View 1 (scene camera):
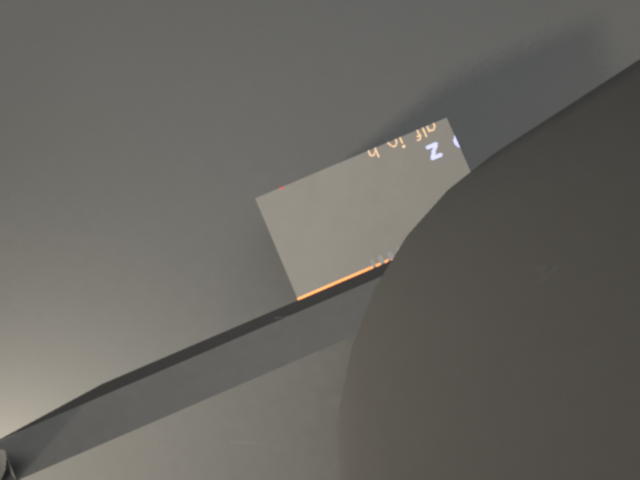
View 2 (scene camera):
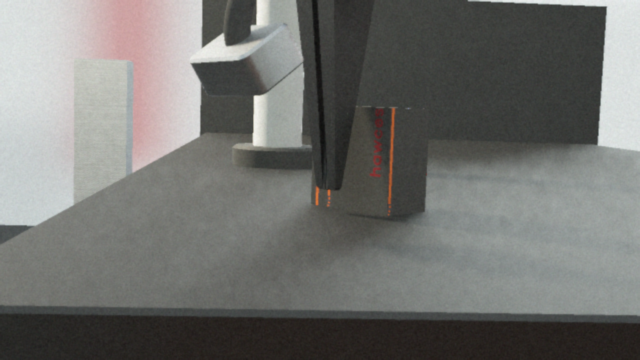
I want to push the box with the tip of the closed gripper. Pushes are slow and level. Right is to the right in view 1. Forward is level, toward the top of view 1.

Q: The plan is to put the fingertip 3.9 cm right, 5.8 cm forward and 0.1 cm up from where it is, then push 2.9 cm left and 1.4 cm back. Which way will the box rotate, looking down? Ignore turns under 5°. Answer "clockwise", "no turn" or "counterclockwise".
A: no turn
